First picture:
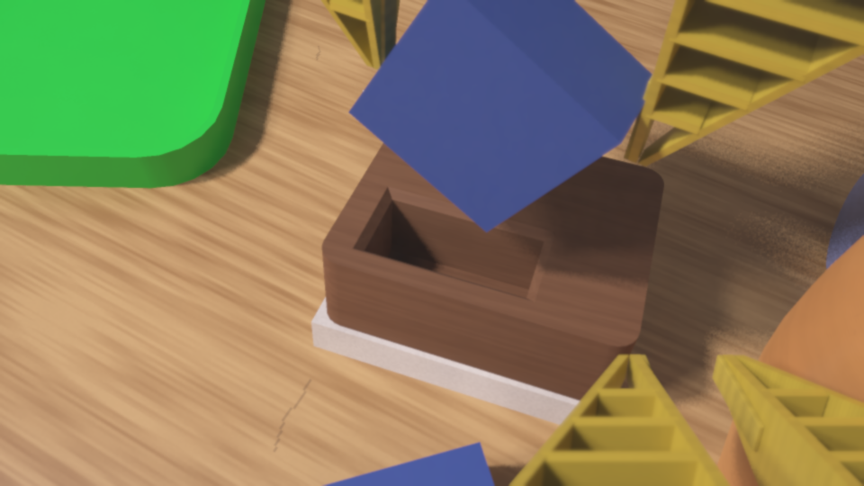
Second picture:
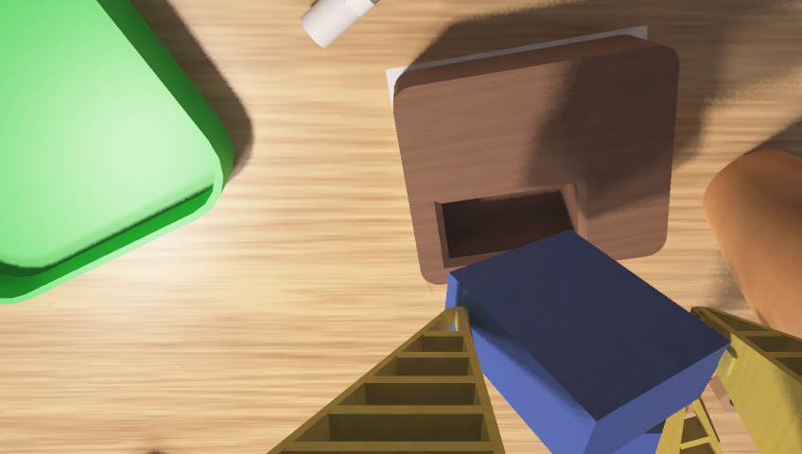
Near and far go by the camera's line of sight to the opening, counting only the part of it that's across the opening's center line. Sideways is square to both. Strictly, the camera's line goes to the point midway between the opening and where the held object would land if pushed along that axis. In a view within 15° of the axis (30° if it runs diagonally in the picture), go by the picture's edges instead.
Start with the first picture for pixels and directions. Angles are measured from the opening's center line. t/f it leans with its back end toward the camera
true

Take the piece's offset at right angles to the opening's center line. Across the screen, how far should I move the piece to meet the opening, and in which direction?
5.8 mm to the right

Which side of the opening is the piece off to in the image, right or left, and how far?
Left, 5.8 mm

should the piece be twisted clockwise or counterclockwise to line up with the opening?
counterclockwise

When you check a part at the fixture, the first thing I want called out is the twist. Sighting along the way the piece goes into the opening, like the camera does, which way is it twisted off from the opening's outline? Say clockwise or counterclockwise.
clockwise

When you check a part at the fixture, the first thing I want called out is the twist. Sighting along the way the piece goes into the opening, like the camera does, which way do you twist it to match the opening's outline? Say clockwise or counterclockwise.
counterclockwise

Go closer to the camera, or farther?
Closer.

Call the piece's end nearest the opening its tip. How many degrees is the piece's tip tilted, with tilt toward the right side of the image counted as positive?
-24°

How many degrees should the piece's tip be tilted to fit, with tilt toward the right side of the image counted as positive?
24°

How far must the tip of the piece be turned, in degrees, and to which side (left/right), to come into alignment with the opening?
24 degrees, right
